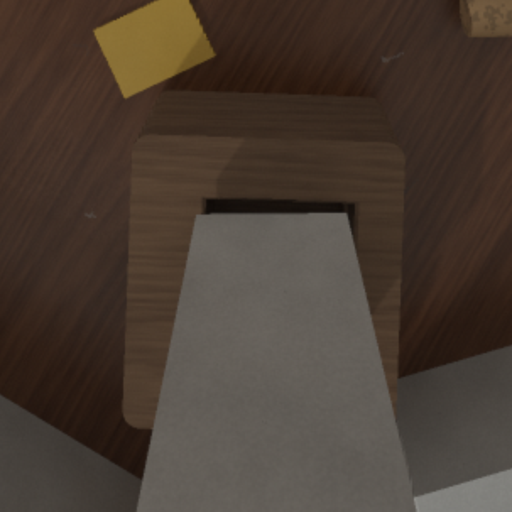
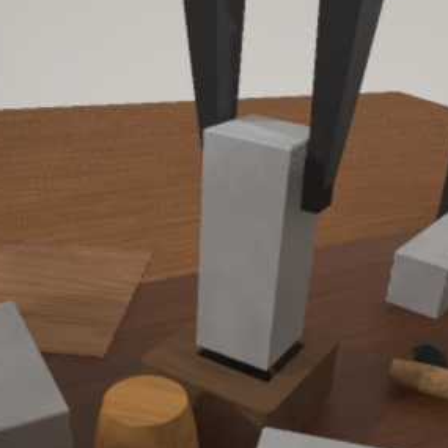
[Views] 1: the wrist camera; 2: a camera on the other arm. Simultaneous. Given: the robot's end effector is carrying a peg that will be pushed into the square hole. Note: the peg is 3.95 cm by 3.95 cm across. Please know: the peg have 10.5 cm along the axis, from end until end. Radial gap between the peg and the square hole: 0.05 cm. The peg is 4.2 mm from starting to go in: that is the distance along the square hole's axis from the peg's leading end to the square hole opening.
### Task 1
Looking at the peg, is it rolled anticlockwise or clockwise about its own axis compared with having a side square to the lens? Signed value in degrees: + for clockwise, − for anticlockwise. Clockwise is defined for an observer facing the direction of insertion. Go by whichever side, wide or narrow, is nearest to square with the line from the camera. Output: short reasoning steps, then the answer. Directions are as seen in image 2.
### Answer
Across its tip, its midline runs from (218, 329) to (283, 352)
Square to the camera, that would run from (213, 337) to (287, 344)
So it's rolled about 26° clockwise
So: 26
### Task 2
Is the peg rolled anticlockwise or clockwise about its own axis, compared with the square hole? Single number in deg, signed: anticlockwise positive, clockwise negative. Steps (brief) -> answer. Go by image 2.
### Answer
Across its tip, its midline runs from (218, 329) to (283, 352)
Matched to the square hole, that would run from (219, 329) to (282, 353)
So it's rolled about 2° anticlockwise
So: 2
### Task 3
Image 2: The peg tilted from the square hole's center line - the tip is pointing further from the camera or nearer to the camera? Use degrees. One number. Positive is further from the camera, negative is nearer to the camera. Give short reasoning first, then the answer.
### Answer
Tip at (250, 341)
50 mm back along its center line: (258, 250)
If it were straight, that would be at (257, 249)
The difference has a component of 0.0 px further from the camera
At about 0.87 px/mm, that's 0.0 / 0.87 = 0.0 mm
Its tail end leans asin(0.0 / 50) = 0° that way
So: 0
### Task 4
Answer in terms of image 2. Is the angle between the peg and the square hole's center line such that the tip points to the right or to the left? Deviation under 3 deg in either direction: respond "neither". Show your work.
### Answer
Tip at (250, 341)
50 mm back along its center line: (258, 250)
If it were straight, that would be at (257, 249)
The difference has a component of 1.4 px to the right
At about 2.14 px/mm, that's 1.4 / 2.14 = 0.7 mm
Its tail end leans asin(0.7 / 50) = 1° that way, so its tip points to the left
So: neither
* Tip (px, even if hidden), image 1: (271, 287)
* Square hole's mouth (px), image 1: (277, 277)
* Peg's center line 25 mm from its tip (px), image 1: (272, 356)
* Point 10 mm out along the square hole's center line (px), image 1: (278, 302)
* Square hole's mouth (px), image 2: (252, 349)
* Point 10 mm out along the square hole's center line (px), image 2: (253, 332)
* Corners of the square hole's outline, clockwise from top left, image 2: (197, 353), (239, 321), (305, 344), (267, 381)
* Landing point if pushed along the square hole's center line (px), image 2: (250, 348)
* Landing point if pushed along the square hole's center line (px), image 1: (271, 277)
